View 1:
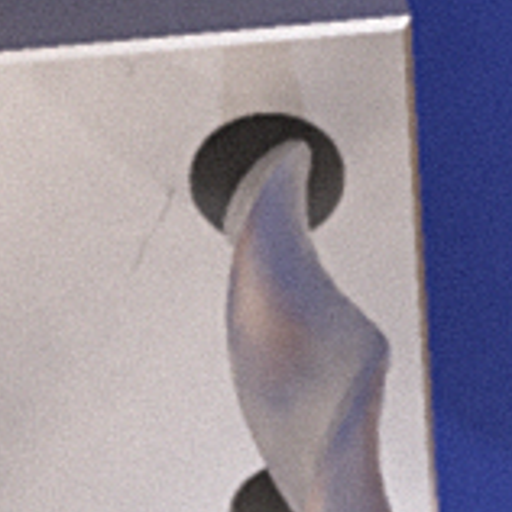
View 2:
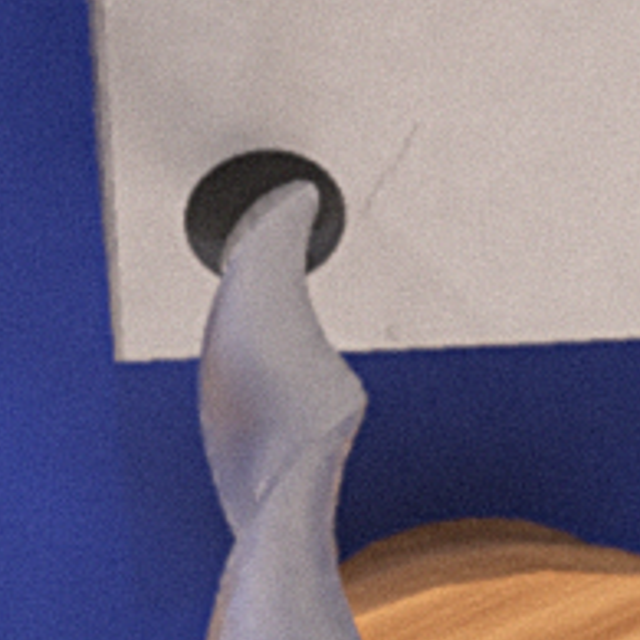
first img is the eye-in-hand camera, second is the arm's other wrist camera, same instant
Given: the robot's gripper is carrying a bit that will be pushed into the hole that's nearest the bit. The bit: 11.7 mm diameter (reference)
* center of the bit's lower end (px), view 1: (267, 194)
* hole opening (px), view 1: (267, 179)
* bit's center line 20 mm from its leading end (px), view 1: (306, 346)
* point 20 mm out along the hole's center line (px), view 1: (278, 330)
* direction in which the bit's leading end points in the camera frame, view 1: [-0.12, -0.37, 0.92]
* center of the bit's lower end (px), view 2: (269, 232)
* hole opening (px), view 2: (264, 219)
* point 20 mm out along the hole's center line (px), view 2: (304, 369)
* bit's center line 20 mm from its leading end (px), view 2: (280, 388)
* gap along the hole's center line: 2.1 mm
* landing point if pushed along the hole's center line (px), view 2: (265, 218)
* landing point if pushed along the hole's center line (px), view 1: (266, 180)
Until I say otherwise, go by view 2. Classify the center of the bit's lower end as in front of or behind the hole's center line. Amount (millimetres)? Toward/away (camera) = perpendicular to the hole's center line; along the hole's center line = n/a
0.1 mm in front
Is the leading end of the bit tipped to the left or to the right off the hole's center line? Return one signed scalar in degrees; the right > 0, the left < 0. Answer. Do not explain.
+6
